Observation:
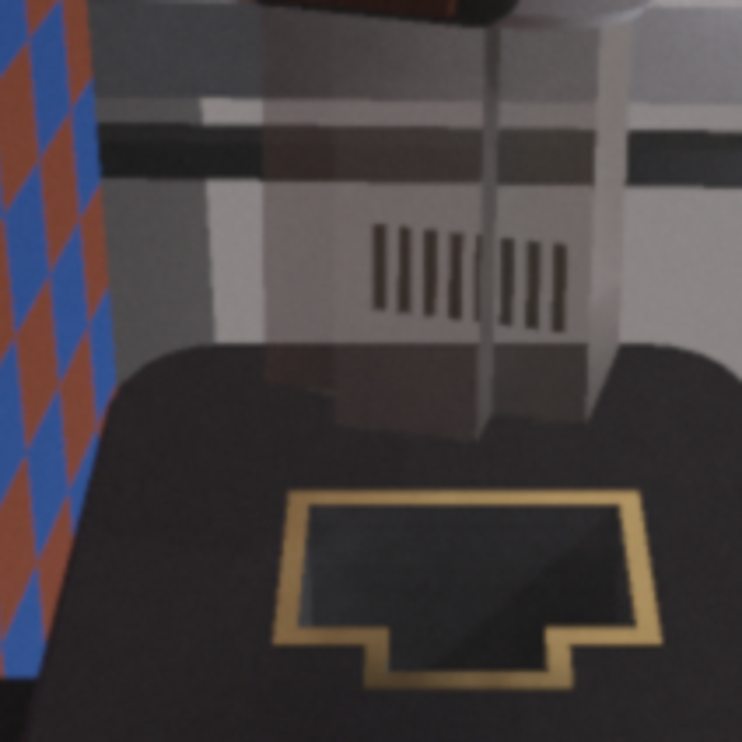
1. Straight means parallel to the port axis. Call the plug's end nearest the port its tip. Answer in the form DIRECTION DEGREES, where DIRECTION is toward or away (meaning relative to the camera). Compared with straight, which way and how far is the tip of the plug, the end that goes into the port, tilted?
toward 8
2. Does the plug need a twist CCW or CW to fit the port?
It needs a 15° twist CCW.
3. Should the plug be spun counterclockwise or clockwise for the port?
Counterclockwise
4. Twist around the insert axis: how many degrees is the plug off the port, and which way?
15°, clockwise
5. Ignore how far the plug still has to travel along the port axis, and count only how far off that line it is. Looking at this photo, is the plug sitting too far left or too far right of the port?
It's sitting too far left.
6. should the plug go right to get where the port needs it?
yes
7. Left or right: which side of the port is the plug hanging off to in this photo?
left
